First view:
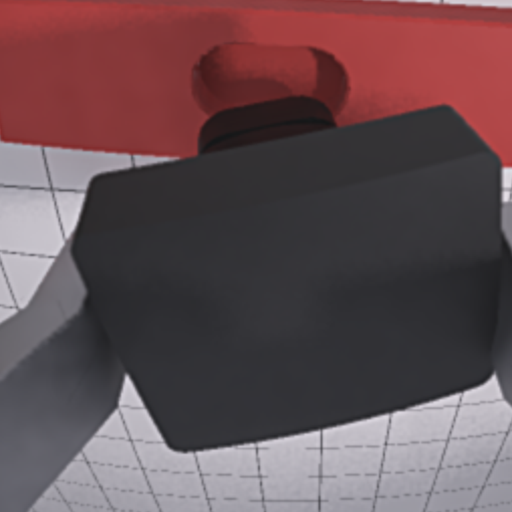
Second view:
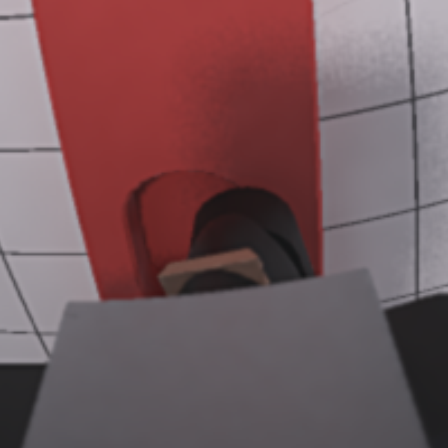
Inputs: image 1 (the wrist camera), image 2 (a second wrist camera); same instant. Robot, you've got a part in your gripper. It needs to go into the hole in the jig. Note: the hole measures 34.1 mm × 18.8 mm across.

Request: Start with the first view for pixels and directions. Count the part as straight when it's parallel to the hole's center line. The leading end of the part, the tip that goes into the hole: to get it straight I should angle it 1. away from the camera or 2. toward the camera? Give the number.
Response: 2
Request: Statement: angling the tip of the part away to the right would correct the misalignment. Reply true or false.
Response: true
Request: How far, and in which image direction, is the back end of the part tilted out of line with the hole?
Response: 8.1° to the right
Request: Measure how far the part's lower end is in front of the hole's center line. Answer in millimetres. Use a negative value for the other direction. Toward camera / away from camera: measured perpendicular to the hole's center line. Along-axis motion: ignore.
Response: -10.0
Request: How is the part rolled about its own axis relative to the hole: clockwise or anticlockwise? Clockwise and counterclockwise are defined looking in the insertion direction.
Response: anticlockwise
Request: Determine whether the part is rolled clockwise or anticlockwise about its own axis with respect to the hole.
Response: anticlockwise
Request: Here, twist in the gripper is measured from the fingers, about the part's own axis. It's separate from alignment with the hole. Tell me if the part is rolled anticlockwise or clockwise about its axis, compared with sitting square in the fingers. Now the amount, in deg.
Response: 7.4 degrees anticlockwise
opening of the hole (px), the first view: (269, 86)
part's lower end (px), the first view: (265, 131)
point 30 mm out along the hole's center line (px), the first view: (263, 158)
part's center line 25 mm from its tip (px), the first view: (279, 190)
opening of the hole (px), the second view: (193, 251)
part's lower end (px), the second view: (258, 258)
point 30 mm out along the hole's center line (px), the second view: (191, 397)
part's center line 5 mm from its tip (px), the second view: (258, 276)
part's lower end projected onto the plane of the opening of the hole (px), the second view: (257, 248)
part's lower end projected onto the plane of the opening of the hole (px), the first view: (266, 126)
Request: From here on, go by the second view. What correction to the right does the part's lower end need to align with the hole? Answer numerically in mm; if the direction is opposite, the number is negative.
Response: -10.0
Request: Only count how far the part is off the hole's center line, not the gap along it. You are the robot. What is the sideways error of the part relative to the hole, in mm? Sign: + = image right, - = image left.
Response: +10.0 mm
